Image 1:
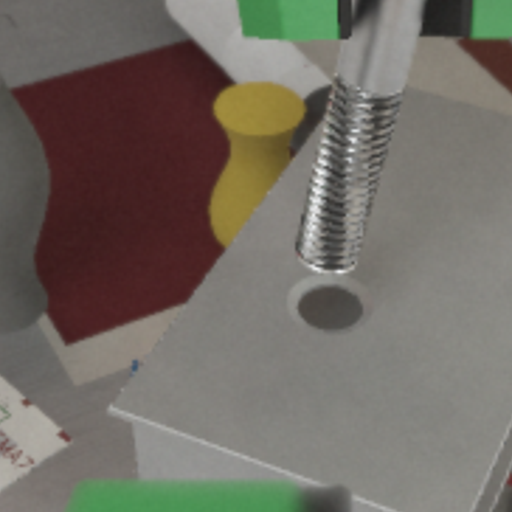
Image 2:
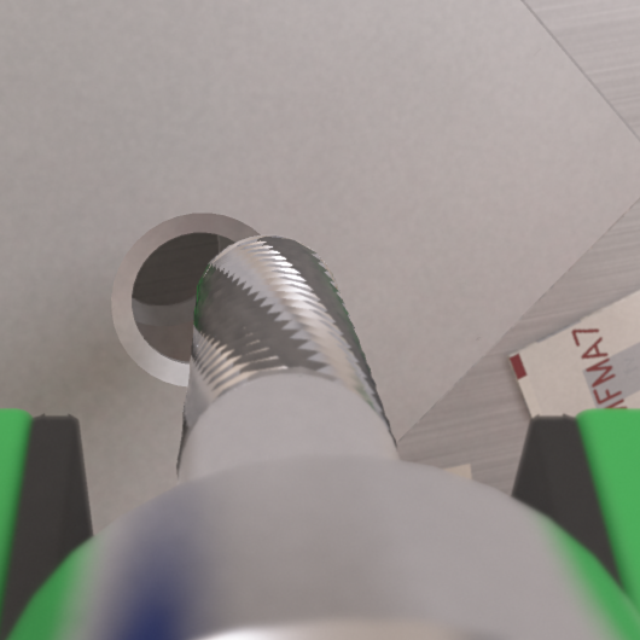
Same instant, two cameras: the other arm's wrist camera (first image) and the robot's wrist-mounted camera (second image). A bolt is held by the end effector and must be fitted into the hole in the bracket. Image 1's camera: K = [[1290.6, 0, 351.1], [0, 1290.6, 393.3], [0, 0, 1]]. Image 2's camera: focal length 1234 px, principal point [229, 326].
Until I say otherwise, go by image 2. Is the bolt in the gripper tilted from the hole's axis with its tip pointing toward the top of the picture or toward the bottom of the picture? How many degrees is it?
up, 1 degree
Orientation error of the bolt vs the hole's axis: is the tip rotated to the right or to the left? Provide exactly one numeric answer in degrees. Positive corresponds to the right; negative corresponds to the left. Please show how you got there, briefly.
Tip at [267, 302]
50 mm back along its center line: [303, 592]
If it were straight, that would be at [517, 561]
The difference has a component of 207.2 px to the left
At about 22.26 px/mm, that's 207.2 / 22.26 = 9.3 mm
Its rear end leans asin(9.3 / 50) = 11° that way, so its tip points to the right
Answer: 11
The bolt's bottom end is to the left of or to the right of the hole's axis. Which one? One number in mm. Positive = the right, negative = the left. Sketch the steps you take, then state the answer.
Tip at [267, 302], hole at [200, 301]
Gap along the axis ≈ 16.2 mm
Pushed straight in, it lands at [230, 264]
Its miss has a component of 30.3 px to the right
Scale that way ≈ 10.42 px/mm
Offset = 30.3 / 10.42 = 2.9 mm
Answer: 2.9
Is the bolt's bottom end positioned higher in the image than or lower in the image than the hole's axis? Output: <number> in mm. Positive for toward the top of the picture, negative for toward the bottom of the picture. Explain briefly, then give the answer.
Tip at [267, 302], hole at [200, 301]
Gap along the axis ≈ 16.2 mm
Pushed straight in, it lands at [230, 264]
Its miss has a component of 36.0 px toward the top of the picture
Scale that way ≈ 10.34 px/mm
Offset = 36.0 / 10.34 = 3.5 mm
Answer: 3.5
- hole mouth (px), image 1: [330, 303]
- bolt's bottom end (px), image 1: [325, 256]
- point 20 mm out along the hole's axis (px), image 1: [334, 224]
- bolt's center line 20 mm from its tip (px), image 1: [348, 164]
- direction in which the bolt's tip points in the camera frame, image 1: [-0.21, 0.71, 0.67]
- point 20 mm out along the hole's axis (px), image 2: [242, 358]
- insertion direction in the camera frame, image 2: [-0.19, -0.24, 0.95]
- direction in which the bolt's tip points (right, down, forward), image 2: [0.00, -0.27, 0.96]
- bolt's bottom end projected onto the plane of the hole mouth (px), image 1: [323, 318]
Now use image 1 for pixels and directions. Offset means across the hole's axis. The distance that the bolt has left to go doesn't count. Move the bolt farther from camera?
Yes
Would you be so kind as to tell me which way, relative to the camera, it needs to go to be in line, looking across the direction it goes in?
Away from the camera
